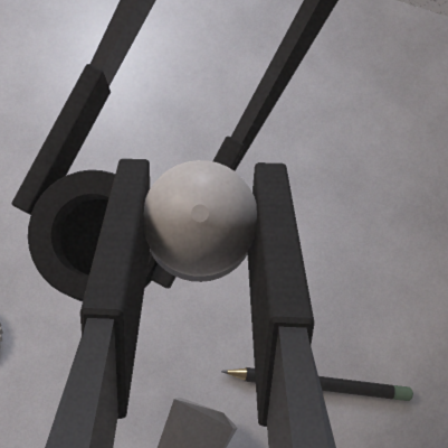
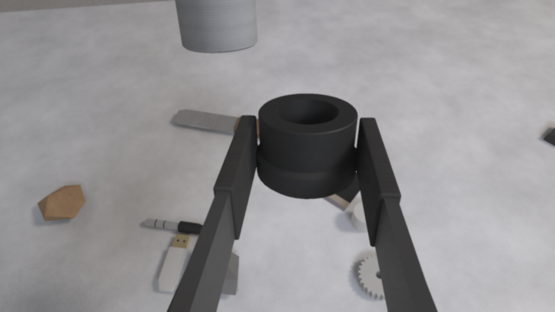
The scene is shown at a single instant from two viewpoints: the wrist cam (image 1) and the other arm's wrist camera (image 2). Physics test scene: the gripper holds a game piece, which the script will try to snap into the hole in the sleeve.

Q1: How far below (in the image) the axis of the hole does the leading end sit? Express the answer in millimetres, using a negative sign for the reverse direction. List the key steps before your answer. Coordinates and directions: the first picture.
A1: Leading end at x=199, y=233, hole at x=91, y=234
Gap along the axis ≈ 24.1 mm
Pushed straight in, it lands at x=198, y=239
Its miss has a component of 5.3 px toward the bottom of the picture
Scale that way ≈ 4.05 px/mm
Offset = 5.3 / 4.05 = 1.3 mm
Answer: 1.3
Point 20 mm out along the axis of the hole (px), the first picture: x=78, y=229
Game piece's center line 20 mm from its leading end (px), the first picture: x=199, y=227
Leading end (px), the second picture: x=220, y=43
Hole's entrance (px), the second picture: x=307, y=110
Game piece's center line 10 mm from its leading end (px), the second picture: x=216, y=3
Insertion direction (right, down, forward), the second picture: [0.02, 0.85, 0.52]
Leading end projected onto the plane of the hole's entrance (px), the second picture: x=228, y=124
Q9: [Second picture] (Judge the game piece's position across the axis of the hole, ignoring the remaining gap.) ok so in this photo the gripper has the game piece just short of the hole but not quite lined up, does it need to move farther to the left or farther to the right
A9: farther to the right
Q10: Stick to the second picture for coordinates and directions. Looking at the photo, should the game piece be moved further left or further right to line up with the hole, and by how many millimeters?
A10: Further right, 25.2 mm
